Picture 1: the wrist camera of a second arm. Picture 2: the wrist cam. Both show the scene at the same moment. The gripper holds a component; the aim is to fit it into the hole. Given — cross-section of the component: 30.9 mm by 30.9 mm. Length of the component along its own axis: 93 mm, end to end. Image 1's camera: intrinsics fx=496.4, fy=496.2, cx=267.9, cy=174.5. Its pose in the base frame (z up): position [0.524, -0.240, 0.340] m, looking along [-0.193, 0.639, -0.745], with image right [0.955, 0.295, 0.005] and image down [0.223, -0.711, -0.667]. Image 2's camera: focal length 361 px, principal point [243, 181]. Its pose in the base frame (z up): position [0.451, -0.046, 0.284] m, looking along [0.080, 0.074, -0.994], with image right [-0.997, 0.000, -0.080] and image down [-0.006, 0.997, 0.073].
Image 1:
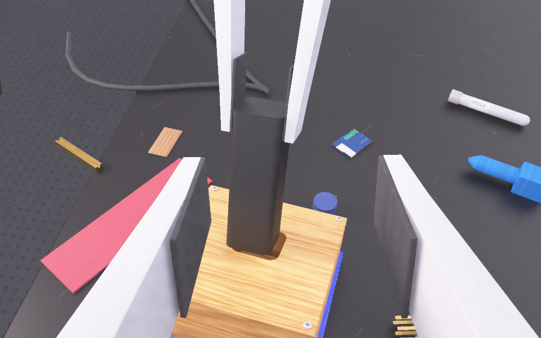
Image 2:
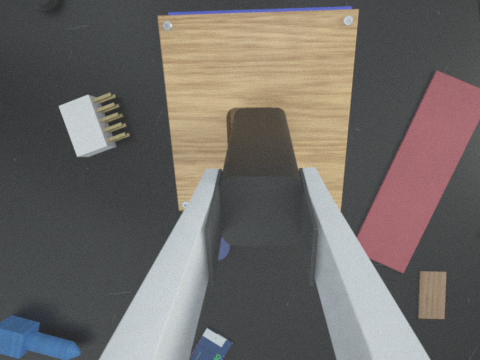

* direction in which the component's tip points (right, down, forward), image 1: [-0.08, 0.90, 0.44]
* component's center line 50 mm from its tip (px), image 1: [258, 172]
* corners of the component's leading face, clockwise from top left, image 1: [239, 223], [281, 232], [269, 256], [223, 246]
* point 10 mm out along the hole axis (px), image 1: [260, 229]
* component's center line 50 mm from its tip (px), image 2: [260, 166]
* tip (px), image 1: [253, 239]
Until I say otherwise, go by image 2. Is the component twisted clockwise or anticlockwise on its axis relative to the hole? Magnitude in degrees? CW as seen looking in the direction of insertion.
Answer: 0.0°
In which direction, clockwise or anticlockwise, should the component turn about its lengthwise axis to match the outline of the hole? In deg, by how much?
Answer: 0.0°
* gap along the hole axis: 1.5 mm
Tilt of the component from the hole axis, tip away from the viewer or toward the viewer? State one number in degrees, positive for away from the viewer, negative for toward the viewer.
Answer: -2.9
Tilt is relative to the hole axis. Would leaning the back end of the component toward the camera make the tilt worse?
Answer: No
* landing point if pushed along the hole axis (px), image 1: [253, 240]
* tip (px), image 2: [259, 132]
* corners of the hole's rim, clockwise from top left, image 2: [225, 107], [280, 107], [279, 158], [228, 158]
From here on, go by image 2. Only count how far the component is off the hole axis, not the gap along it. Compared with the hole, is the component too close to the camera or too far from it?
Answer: Too close
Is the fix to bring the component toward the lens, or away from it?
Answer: Away from the lens, 1.8 mm.
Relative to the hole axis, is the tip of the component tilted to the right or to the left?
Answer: left
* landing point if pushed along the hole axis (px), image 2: [260, 132]
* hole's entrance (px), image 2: [253, 133]
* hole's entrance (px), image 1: [259, 241]
